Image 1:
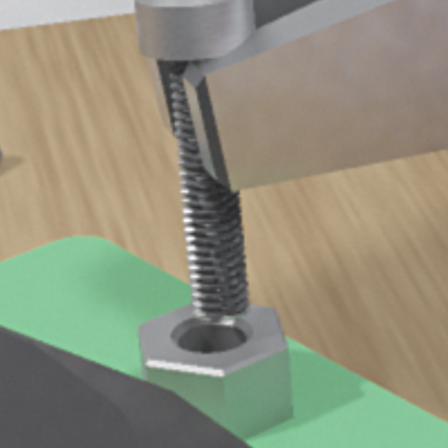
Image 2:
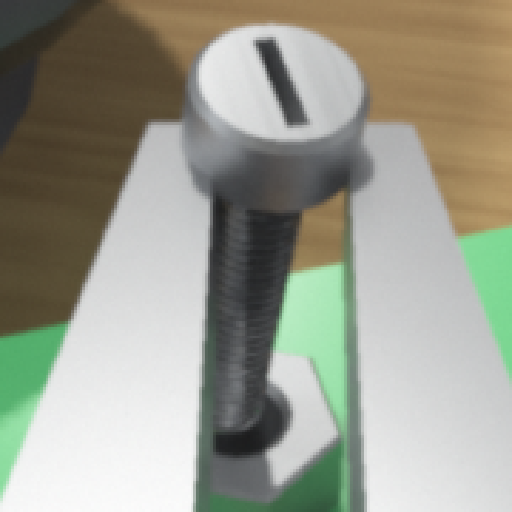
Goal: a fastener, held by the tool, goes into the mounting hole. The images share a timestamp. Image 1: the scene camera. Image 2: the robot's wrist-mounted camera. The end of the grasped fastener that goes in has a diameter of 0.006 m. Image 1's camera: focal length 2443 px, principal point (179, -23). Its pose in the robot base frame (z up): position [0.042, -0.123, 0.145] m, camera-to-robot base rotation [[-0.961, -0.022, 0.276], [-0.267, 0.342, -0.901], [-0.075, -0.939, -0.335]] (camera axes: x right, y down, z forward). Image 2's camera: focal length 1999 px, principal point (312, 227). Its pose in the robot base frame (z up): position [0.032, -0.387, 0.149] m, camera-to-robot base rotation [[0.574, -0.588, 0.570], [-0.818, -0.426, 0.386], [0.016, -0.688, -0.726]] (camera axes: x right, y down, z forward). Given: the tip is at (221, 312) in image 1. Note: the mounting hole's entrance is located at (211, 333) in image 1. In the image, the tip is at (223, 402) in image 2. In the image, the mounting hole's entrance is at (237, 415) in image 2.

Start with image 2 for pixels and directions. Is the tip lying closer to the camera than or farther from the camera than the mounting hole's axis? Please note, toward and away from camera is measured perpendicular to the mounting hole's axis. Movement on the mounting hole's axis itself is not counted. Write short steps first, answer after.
Image 2: tip at (223, 402), mounting hole at (237, 415)
Image 1: tip at (221, 312), mounting hole at (211, 333)
Let g be the gap along the axis, d the offset away from image 2's camera, and s the offset to the right in image 2
s ≈ -1.0 mm
In image 2 it looks 1.0 mm out along the axis: 0.62 g + 0.79 d = 1.0
In image 1 it looks 2.0 mm out along the axis: 0.88 g - 0.17 d + 0.44 s = 2.0
Solving: g = 2.6 mm, d = -0.8 mm
Final answer: Closer
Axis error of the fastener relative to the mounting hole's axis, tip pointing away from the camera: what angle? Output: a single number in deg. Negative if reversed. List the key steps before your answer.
If it were straight, the fastener would be seen about 39° from end-on
It's seen about 37° from end-on
Its rear end leans 39 - 37 = 2° closer to the camera, so its tip points farther from the camera
Final answer: 2
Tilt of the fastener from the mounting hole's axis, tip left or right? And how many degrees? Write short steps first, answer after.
Tip at (223, 402)
30 mm back along its center line: (274, 117)
If it were straight, that would be at (215, 104)
The difference has a component of 58.3 px right
At about 15.92 px/mm, that's 58.3 / 15.92 = 3.7 mm
Its rear end leans asin(3.7 / 30) = 7° that way, so its tip points left
Final answer: Left, 7°
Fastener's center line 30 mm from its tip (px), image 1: (194, 18)
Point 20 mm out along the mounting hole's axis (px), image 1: (197, 149)
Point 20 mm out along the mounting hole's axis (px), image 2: (234, 232)
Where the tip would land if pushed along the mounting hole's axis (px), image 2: (224, 423)
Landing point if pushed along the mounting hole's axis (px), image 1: (223, 335)
